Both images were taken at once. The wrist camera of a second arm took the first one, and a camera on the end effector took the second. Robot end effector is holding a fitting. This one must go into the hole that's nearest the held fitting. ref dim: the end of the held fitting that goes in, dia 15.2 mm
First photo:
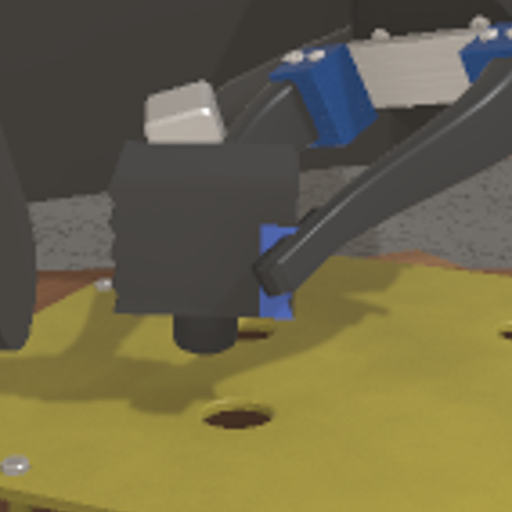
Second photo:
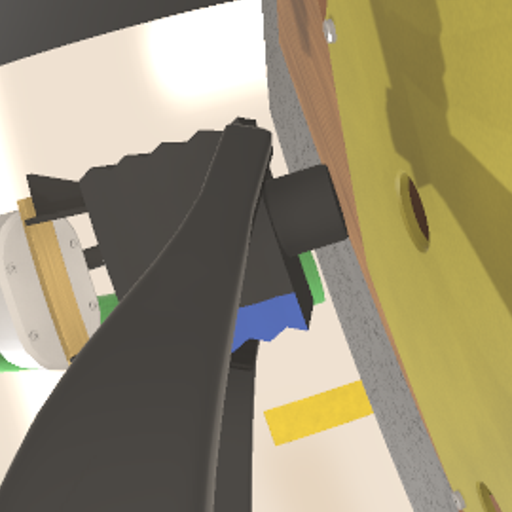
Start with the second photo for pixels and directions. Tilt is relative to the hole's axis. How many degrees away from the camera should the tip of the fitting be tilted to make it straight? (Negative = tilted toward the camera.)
12°

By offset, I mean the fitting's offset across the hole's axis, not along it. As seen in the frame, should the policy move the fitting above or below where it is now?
Below

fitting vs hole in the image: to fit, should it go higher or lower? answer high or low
low

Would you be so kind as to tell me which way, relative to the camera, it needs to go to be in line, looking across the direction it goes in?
Away from the camera

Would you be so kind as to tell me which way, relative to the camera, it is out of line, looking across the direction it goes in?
Toward the camera

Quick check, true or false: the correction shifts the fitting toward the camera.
False
